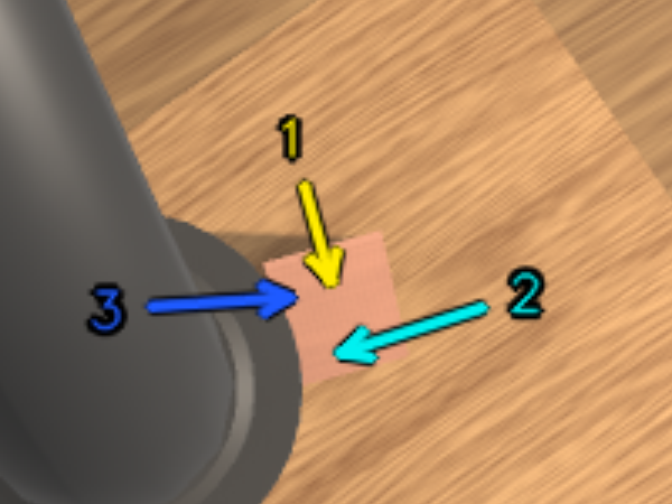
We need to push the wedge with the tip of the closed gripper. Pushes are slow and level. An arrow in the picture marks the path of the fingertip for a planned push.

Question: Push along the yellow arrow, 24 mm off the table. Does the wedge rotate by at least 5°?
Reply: No

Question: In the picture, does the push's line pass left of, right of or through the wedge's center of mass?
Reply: Through it

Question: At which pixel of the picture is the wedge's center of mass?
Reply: [332, 294]

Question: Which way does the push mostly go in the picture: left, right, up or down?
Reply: down

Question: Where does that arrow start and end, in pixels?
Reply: From [304, 185] to [330, 281]
